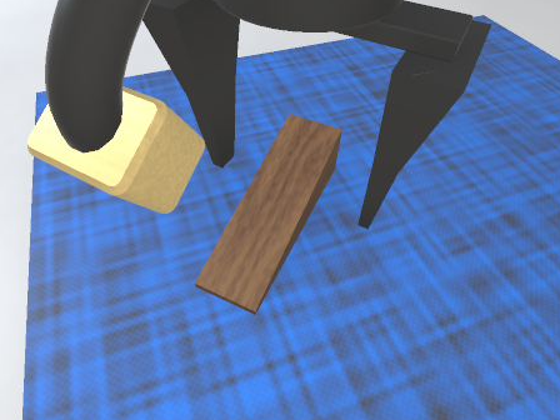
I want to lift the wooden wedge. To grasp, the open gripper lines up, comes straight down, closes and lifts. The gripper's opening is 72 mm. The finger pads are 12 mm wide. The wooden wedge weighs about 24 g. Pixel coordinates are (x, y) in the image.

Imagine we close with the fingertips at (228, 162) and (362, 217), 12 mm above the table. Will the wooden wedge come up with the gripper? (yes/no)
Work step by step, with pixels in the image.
Way in: clear.
The fingers overlap it by 9 mm from their tips.
Width at the pads: 28 mm
Once gripped, the pads press on it head-on.
Weight: about 24 g
Center of mass: (285, 190), 1 mm horizontally from the middle of where it's gripped
The pads can hold that.
Answer: yes
